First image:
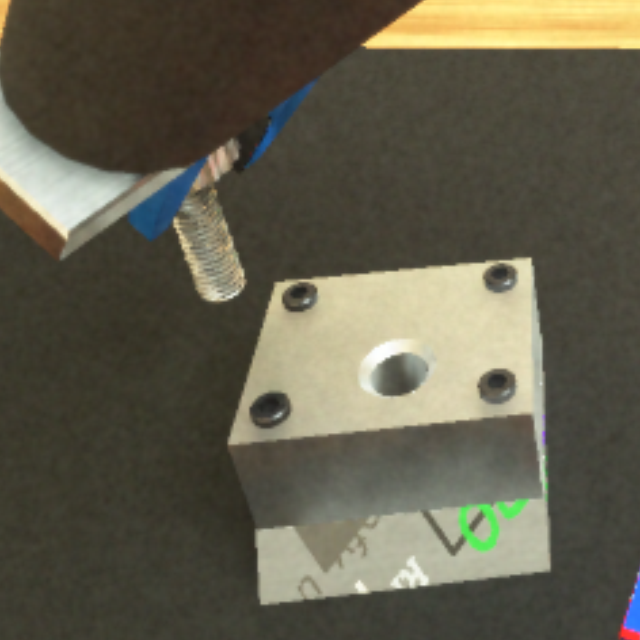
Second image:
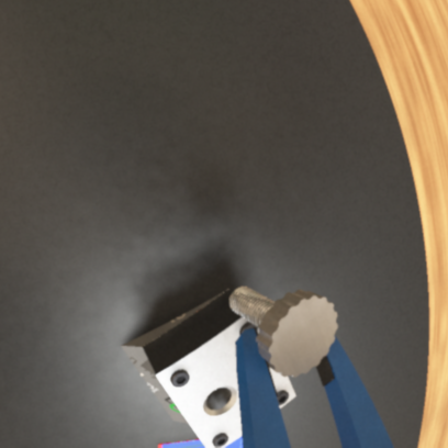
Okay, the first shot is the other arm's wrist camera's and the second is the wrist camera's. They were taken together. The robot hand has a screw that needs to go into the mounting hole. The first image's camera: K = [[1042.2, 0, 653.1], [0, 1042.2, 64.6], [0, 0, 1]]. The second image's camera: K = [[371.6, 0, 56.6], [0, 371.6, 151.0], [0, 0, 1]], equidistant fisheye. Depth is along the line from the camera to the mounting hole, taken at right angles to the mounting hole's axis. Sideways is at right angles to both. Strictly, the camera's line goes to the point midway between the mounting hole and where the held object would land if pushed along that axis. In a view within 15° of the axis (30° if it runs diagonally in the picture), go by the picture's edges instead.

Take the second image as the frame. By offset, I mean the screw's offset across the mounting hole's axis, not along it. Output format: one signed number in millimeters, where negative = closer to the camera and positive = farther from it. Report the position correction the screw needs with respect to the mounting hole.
27
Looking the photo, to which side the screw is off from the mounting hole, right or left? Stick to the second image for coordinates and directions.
Right
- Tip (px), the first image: (223, 288)
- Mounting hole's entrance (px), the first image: (397, 367)
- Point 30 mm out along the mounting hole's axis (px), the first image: (366, 225)
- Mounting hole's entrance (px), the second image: (220, 401)
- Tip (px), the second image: (240, 299)
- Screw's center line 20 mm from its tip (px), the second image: (275, 320)
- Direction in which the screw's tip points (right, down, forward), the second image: [0.01, 0.09, 1.00]
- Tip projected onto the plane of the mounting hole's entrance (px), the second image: (236, 296)
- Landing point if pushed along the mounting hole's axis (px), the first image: (227, 300)
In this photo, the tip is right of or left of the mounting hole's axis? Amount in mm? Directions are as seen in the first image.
23 mm left
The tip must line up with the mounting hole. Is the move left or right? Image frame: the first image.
Right
